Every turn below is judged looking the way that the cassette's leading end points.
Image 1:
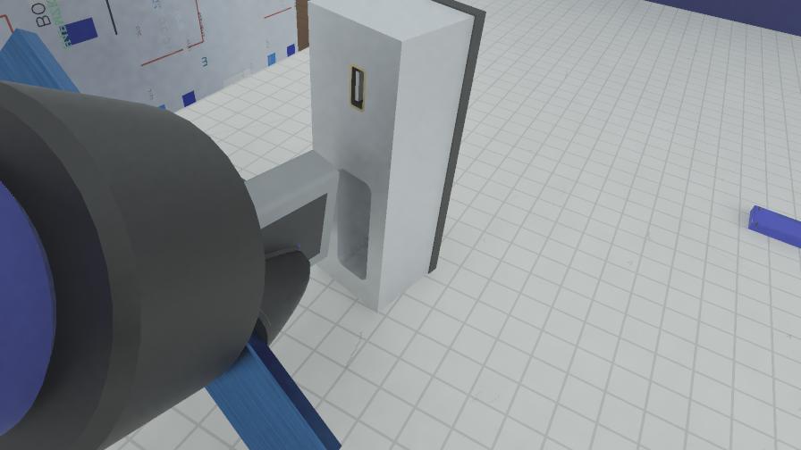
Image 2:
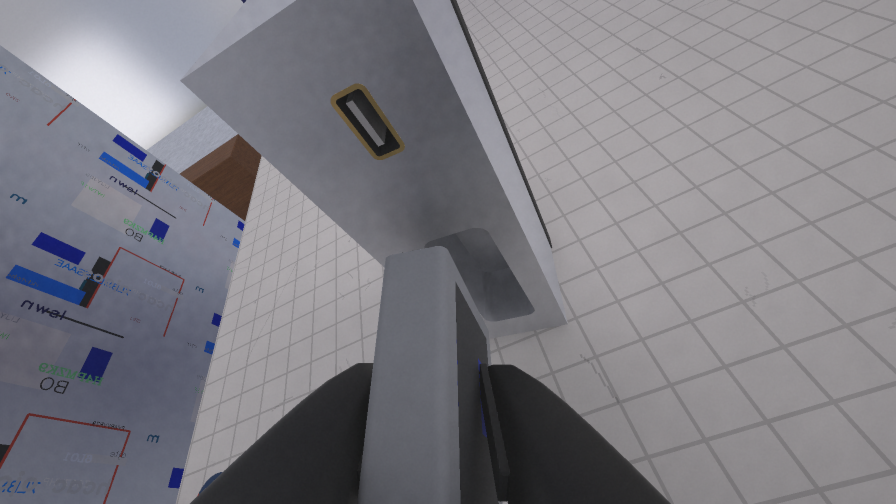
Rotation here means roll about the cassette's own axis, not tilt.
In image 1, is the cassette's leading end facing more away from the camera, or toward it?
Away
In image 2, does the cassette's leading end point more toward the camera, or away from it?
Away
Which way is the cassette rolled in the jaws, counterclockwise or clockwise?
Counterclockwise
